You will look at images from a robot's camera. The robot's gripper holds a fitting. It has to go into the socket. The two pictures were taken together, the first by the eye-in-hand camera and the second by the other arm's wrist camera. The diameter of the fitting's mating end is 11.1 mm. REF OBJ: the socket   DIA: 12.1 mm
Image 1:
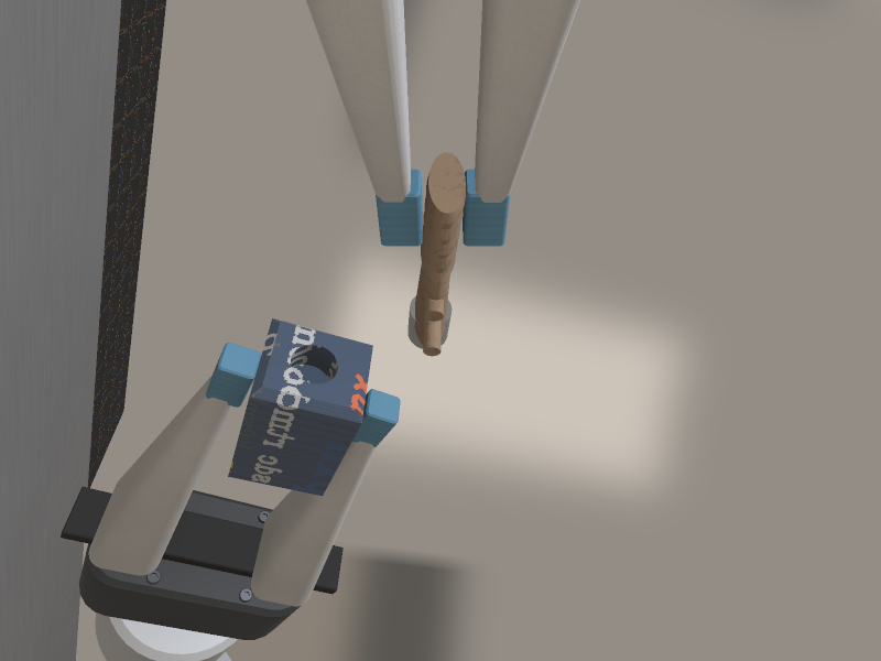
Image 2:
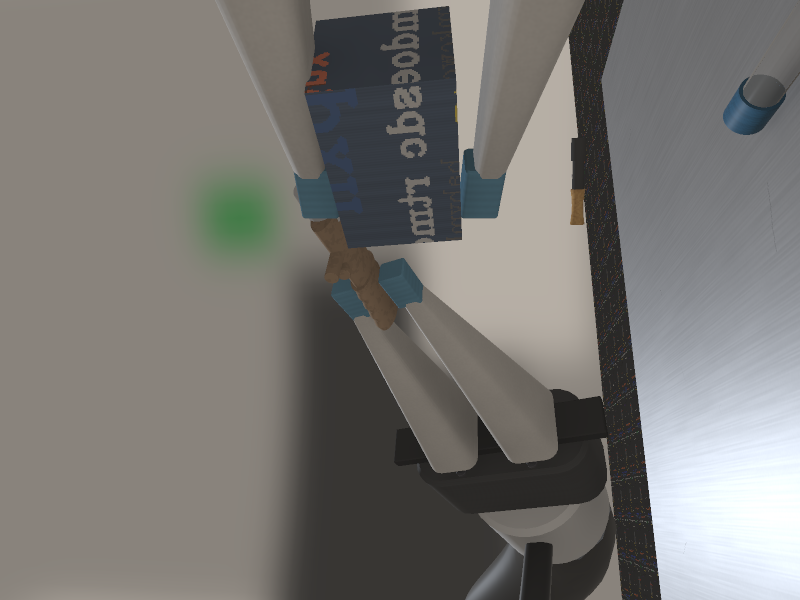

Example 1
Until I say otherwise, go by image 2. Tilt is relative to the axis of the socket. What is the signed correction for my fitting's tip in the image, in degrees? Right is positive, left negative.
13°

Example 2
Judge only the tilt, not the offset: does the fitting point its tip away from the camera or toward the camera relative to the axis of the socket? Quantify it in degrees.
away, 11°

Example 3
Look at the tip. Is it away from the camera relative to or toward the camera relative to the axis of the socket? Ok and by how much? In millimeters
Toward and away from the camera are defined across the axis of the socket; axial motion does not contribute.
away, 23 mm

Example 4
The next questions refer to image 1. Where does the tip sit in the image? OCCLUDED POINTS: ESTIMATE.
x=427, y=333

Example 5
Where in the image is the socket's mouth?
x=314, y=363

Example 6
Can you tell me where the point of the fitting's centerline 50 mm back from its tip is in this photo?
x=443, y=206

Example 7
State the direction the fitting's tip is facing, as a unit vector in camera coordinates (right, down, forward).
[-0.09, 0.54, 0.84]

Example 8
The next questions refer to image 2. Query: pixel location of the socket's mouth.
x=408, y=212

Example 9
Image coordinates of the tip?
x=309, y=184

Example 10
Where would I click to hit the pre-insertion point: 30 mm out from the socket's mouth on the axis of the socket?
x=418, y=283

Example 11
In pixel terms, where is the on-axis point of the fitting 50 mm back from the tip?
x=379, y=298

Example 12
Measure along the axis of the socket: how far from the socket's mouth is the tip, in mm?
3 mm

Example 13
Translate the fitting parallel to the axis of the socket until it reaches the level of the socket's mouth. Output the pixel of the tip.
x=307, y=175

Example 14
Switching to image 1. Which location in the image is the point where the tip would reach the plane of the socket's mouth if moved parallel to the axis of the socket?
x=423, y=340

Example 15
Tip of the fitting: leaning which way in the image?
Right

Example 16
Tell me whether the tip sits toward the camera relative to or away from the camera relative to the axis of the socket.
away
